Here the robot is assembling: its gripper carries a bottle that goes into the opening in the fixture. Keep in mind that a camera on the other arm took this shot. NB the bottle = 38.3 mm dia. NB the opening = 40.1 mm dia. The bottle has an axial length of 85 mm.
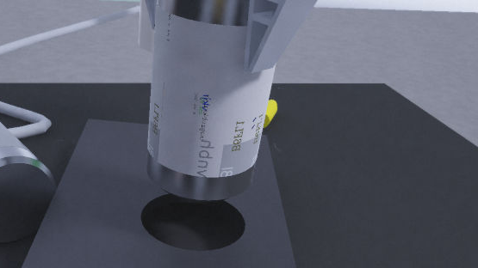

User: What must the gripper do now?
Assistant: It's lined up and straight, so push it straight in.
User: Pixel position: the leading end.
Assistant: (198, 175)
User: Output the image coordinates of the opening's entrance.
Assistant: (193, 219)
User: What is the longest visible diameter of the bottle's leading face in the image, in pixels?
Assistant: 94
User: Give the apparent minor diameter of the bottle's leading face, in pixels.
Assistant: 48
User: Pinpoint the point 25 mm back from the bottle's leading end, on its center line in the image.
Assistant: (207, 111)
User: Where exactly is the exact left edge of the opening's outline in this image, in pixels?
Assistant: (141, 212)
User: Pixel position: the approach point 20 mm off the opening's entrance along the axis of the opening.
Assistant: (198, 173)
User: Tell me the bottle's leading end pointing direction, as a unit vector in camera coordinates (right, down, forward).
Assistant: [-0.08, 0.80, 0.60]
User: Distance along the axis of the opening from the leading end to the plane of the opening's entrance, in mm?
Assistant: 19.0 mm
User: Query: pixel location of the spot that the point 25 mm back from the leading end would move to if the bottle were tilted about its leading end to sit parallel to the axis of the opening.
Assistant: (206, 110)
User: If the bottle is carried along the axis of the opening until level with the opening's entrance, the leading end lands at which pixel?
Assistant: (193, 219)
